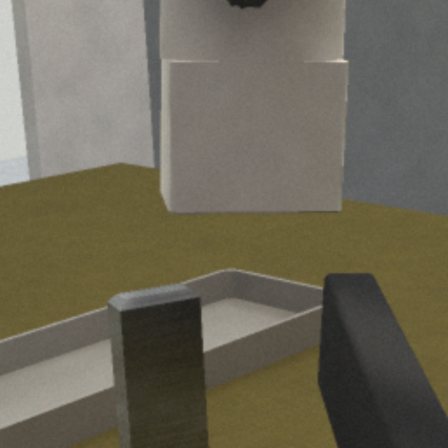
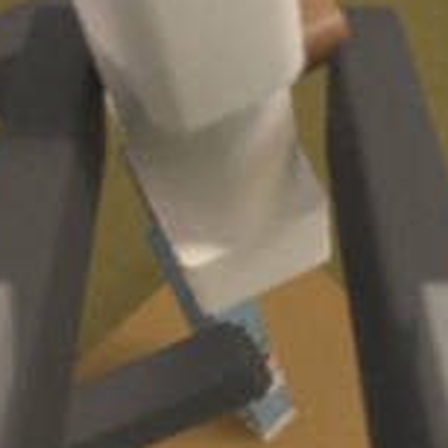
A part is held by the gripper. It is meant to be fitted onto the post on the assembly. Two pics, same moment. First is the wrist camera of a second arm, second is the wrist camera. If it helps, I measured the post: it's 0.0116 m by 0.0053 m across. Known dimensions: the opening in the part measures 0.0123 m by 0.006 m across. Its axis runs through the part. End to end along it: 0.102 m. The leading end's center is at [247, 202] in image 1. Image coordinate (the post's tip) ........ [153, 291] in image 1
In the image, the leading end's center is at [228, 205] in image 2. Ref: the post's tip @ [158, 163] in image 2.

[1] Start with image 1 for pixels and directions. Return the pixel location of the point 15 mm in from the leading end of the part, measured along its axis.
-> [250, 92]
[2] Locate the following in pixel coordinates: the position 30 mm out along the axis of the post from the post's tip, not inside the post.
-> [137, 68]
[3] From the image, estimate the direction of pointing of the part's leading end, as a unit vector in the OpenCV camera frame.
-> [0.00, 0.96, 0.28]
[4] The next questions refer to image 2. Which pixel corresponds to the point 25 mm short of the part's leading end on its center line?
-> [208, 127]
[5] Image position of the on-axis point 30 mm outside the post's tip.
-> [114, 54]
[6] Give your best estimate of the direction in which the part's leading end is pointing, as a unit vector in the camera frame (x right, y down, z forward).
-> [0.09, 0.42, 0.90]
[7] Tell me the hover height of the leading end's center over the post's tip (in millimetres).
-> 10.3
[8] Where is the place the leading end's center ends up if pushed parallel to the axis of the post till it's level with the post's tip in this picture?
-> [238, 236]
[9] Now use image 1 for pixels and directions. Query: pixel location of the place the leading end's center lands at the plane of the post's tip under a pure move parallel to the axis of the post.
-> [250, 273]
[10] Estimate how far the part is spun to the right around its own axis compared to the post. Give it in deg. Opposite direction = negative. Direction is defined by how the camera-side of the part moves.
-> -18
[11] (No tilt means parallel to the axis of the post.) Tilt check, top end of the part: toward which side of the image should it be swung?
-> Left
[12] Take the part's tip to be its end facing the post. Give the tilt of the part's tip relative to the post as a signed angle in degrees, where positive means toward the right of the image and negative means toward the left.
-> -4°
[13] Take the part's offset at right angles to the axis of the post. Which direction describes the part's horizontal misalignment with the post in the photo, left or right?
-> Right
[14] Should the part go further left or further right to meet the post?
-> left
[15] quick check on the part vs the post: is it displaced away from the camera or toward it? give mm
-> away from the camera, 6.4 mm
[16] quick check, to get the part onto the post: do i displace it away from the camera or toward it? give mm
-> toward the camera, 6.4 mm
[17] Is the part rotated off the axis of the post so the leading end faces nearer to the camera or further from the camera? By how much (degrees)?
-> 1 degree nearer
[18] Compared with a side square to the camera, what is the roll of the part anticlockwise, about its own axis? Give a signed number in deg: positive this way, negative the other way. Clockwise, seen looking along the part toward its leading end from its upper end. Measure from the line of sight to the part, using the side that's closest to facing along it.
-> 9
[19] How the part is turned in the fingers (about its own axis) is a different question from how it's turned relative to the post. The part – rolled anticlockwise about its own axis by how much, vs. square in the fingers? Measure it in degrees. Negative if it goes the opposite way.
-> 25
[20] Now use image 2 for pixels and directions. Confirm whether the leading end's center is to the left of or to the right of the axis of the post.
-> Right
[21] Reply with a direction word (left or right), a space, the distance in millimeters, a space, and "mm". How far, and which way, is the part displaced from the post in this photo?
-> right 6.4 mm
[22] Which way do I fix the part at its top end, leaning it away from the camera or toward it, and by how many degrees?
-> Away from the camera, 4°
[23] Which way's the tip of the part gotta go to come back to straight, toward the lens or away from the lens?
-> Toward
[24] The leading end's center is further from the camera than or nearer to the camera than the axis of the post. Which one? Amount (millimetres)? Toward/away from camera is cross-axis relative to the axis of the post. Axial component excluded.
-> 13.6 mm nearer
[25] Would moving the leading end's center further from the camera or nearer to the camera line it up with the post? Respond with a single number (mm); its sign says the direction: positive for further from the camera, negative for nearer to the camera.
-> 13.6
